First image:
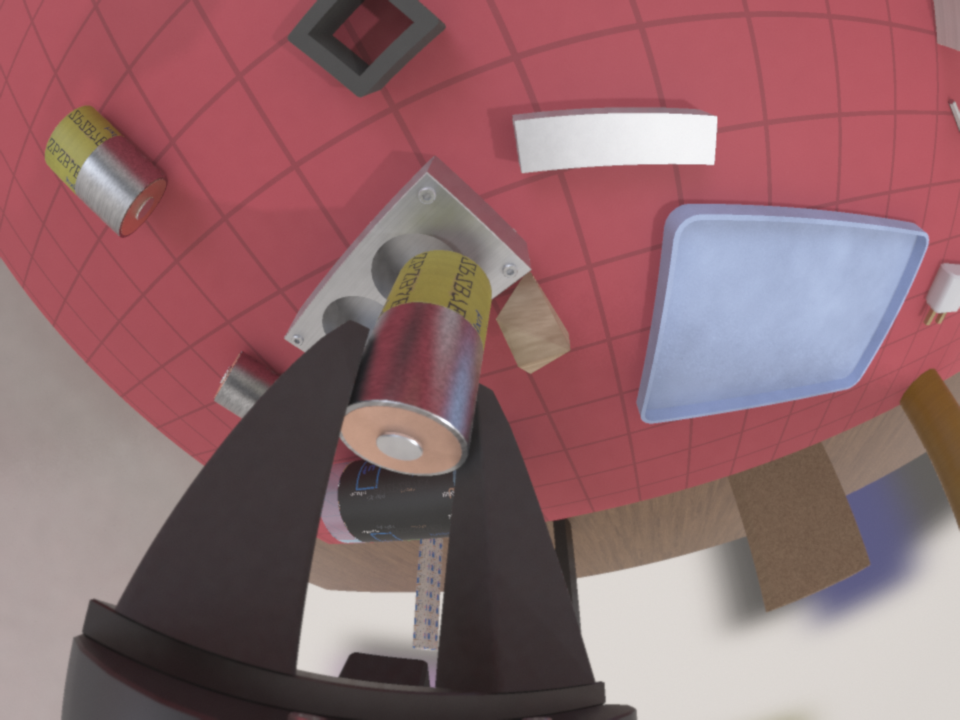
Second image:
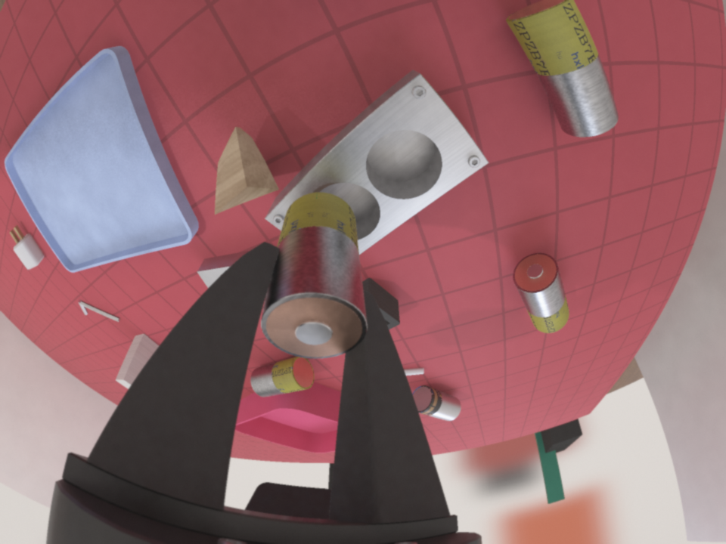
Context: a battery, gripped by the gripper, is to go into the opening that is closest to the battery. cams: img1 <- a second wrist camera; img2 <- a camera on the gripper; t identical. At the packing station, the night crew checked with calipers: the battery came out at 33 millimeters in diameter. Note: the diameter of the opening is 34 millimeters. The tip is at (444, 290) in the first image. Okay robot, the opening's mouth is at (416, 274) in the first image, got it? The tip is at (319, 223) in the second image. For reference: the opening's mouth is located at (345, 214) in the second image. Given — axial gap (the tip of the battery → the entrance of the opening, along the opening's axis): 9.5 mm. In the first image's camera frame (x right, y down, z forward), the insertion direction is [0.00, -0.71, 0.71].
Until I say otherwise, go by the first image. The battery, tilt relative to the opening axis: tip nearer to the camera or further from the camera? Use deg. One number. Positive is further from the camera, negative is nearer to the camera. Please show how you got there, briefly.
If it were straight, the battery would be seen about 35° from end-on
It's seen about 38° from end-on
Its rear end leans 38 - 35 = 3° further from the camera, so its tip points nearer to the camera
Answer: -3

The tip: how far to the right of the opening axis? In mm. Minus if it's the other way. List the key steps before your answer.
Tip at (444, 290), opening at (416, 274)
Gap along the axis ≈ 9.5 mm
Pushed straight in, it lands at (446, 276)
Its miss has a component of 30.0 px to the right
Scale that way ≈ 2.74 px/mm
Offset = 30.0 / 2.74 = 10.9 mm
Answer: 10.9

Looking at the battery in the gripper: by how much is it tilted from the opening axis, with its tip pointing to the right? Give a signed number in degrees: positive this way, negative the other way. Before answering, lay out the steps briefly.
Tip at (444, 290)
50 mm back along its center line: (409, 407)
If it were straight, that would be at (427, 405)
The difference has a component of 17.0 px to the left
At about 3.95 px/mm, that's 17.0 / 3.95 = 4.3 mm
Its rear end leans asin(4.3 / 50) = 5° that way, so its tip points to the right
Answer: 5
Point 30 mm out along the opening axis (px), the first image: (402, 327)
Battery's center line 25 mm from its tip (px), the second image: (317, 257)
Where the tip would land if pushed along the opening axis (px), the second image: (322, 212)

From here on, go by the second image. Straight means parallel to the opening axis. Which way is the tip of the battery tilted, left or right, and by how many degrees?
Left, 5 degrees

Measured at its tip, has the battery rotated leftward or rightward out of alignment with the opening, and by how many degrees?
Leftward, 5°
